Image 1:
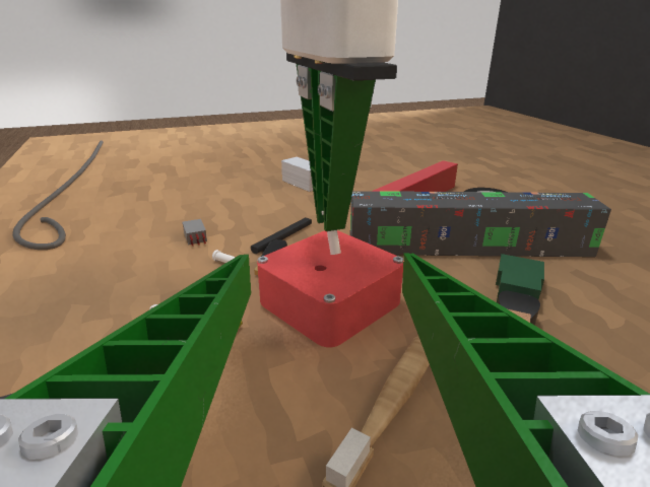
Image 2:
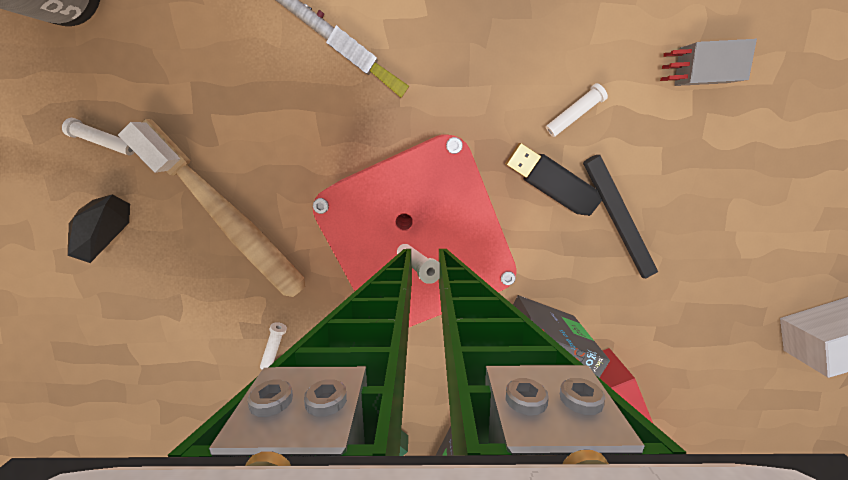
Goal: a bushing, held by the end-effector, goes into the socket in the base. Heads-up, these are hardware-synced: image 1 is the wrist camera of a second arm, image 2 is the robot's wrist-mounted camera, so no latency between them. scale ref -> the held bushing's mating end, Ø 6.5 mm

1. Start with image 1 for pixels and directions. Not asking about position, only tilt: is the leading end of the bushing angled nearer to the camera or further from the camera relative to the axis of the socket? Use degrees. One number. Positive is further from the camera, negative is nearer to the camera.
-20
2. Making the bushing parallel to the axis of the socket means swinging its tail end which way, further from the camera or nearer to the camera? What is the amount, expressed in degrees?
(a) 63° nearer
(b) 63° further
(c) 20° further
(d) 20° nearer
d
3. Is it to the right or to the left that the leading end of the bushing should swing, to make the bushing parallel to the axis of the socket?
Left
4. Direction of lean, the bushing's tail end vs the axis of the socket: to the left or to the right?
Left
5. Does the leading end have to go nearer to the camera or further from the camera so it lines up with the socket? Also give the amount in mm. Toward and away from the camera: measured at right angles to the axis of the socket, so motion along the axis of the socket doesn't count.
4.2 mm nearer
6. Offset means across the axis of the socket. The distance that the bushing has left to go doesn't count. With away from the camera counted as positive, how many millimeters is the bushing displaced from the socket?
4.2 mm
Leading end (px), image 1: [335, 253]
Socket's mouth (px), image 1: [320, 267]
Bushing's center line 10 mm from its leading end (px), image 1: [333, 238]
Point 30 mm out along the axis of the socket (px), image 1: [320, 224]
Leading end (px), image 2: [404, 251]
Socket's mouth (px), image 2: [404, 222]
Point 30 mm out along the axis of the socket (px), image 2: [399, 242]
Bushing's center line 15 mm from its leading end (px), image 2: [417, 261]
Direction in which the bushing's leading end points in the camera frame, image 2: [-0.38, -0.23, 0.90]
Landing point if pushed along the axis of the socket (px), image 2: [405, 245]
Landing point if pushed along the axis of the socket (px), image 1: [335, 264]
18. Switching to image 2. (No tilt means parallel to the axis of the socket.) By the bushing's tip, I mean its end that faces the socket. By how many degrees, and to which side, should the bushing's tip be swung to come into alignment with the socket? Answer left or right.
22 degrees, right
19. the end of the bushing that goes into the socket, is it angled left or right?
left
